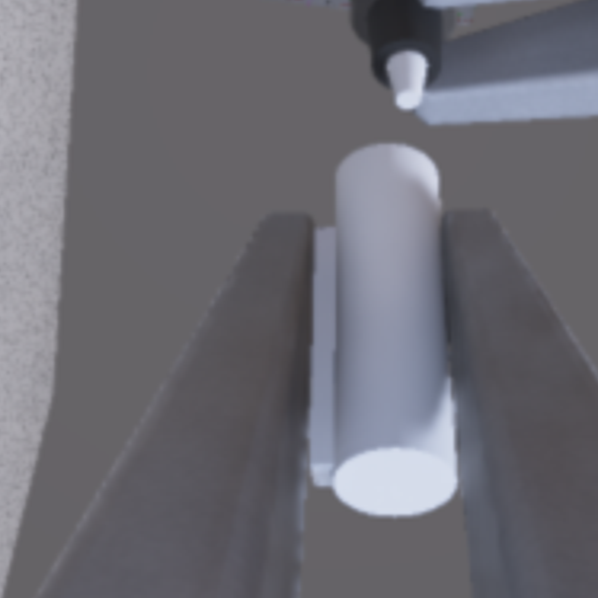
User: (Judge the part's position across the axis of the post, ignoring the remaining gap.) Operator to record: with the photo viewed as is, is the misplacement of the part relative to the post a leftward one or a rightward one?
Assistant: Leftward

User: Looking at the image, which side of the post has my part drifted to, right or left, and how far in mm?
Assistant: Left, 3 mm

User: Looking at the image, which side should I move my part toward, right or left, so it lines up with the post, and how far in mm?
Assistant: Right, 3 mm

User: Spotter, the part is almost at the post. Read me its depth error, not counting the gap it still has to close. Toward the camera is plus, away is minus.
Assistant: -3 mm
